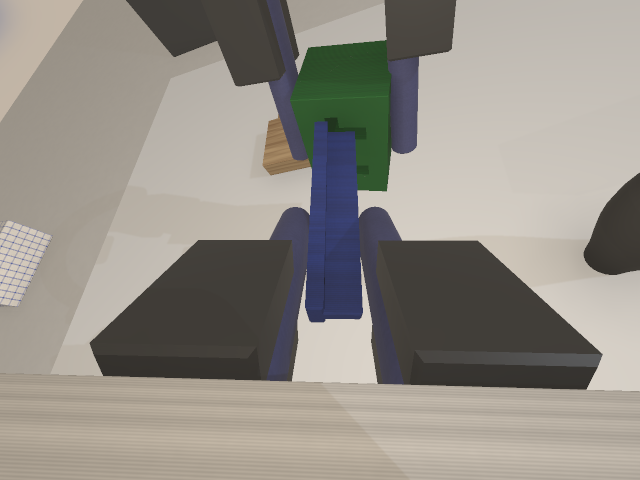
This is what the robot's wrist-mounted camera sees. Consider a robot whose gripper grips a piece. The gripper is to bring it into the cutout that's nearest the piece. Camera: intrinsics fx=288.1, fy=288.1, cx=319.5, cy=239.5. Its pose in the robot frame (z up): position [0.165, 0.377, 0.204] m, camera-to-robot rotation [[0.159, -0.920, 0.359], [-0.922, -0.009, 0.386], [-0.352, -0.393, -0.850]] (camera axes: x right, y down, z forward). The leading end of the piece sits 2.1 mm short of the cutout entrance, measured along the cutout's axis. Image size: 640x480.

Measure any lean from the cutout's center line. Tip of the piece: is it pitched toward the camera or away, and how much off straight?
Away, 4°
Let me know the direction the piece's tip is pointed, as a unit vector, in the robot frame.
[0.98, 0.17, -0.07]
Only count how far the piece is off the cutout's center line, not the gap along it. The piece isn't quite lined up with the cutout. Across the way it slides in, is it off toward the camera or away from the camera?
away
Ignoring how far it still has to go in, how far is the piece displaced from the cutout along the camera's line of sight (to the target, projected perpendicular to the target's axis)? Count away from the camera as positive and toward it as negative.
+1.2 mm
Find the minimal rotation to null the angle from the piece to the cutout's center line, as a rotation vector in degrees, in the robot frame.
[-1, 1, -10]
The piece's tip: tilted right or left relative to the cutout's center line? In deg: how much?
9° left
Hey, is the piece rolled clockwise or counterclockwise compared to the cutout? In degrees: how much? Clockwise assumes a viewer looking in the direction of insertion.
8° clockwise
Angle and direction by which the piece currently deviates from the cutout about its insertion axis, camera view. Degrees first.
8° clockwise
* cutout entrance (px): (346, 133)
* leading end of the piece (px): (335, 136)
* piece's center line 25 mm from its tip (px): (334, 178)
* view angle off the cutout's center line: 44°
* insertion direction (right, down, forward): [0.19, -0.88, 0.43]
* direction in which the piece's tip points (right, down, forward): [0.03, -0.88, 0.48]
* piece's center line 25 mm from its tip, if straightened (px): (325, 179)
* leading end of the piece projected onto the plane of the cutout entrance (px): (335, 133)
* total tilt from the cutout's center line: 10°
